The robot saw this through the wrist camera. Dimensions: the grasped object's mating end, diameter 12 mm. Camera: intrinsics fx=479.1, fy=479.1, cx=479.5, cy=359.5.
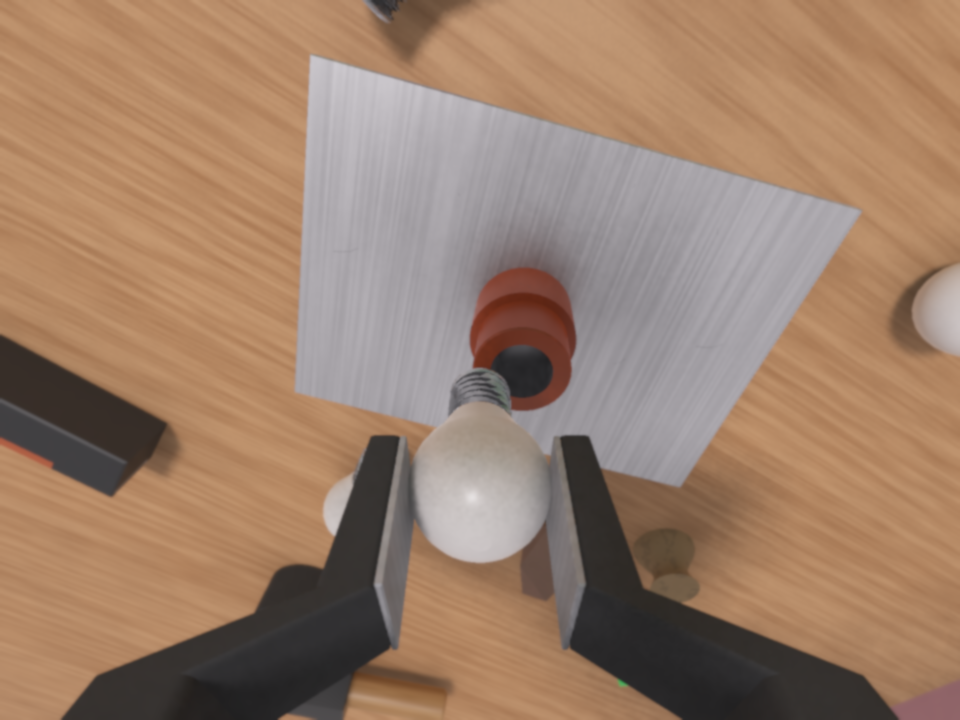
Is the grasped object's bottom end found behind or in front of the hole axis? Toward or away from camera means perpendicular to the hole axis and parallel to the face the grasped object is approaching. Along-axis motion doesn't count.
Behind

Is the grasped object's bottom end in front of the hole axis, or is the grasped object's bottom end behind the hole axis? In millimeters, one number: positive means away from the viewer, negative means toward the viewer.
2

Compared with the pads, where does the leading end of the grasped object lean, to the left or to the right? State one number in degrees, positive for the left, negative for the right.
0

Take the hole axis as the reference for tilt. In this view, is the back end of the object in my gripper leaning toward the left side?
No
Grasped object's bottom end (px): (479, 392)
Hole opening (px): (521, 372)
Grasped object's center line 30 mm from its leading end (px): (479, 507)
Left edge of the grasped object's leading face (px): (451, 390)
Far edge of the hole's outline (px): (518, 397)
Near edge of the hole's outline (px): (524, 345)
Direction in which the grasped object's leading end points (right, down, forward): [0.00, -0.50, 0.87]
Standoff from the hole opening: 6 mm
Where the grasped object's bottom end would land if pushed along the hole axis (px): (482, 376)
